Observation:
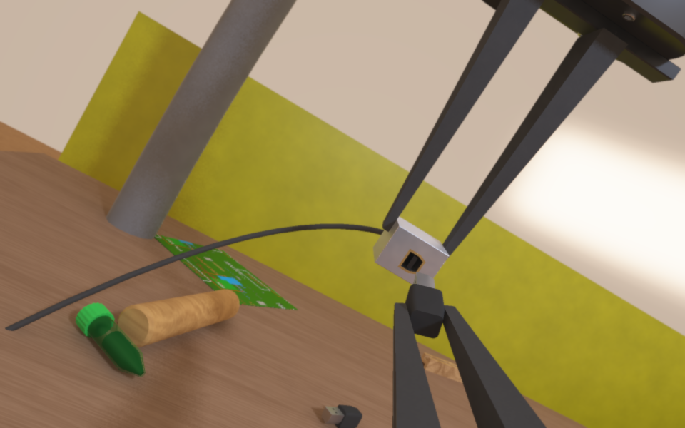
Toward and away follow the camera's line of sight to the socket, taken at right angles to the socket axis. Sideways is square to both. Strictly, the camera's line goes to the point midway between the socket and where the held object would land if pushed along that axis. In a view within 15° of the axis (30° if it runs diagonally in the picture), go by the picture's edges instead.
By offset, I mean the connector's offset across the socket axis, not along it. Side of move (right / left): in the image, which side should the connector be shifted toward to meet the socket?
Left
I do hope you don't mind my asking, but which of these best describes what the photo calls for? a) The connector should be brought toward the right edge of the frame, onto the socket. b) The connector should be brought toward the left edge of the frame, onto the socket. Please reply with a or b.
b
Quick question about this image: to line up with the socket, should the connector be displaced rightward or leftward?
It should be displaced leftward.
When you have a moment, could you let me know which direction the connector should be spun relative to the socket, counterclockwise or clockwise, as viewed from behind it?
Clockwise
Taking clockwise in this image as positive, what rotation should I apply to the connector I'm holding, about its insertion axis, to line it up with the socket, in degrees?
+19°
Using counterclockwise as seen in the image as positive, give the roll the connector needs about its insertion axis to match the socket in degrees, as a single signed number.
-19
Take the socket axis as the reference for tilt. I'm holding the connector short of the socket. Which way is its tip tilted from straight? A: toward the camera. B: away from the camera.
A
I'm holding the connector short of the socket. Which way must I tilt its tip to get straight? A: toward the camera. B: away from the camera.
B
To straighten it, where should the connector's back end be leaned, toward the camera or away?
It should be leaned toward the camera.
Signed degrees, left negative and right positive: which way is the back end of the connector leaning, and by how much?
-8°
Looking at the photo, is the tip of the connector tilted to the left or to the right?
To the right.
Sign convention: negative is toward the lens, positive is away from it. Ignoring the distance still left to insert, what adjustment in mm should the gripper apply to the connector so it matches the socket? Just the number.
1
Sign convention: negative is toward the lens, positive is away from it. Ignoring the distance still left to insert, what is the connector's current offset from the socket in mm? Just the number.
-1
